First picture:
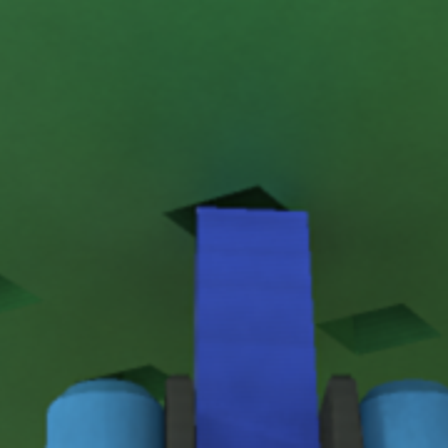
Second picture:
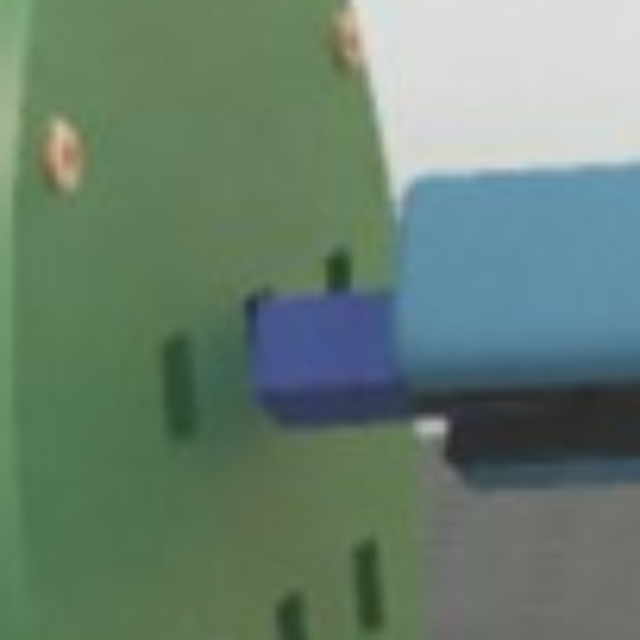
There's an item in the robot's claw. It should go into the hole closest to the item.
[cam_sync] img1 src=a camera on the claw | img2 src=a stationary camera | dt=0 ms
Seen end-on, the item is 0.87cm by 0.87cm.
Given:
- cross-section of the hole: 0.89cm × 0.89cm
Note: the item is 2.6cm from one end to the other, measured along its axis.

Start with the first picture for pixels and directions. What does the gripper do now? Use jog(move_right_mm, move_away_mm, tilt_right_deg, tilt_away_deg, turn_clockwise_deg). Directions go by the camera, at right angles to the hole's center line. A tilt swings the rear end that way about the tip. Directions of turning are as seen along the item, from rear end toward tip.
jog(-0.9, -1.8, 3, 0, -33)
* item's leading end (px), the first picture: [249, 234]
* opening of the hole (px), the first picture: [236, 220]
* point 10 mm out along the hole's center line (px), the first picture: [244, 347]
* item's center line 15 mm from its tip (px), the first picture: [253, 429]
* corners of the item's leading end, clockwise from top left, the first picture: [198, 207], [307, 212], [297, 259], [194, 254]
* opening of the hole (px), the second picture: [263, 343]
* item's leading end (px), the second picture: [269, 365]
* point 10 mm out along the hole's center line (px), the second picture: [374, 337]
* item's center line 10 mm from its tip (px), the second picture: [379, 357]
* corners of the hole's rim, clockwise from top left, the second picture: [244, 299], [271, 285], [281, 386], [255, 402]
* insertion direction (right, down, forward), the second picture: [-0.98, 0.03, 0.21]
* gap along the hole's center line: 0.4 mm
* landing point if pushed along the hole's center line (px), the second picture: [265, 366]
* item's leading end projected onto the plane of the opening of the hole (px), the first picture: [249, 229]

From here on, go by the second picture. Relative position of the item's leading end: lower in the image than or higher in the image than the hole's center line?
lower

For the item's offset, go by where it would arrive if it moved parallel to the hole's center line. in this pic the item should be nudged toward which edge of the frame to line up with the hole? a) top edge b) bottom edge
a
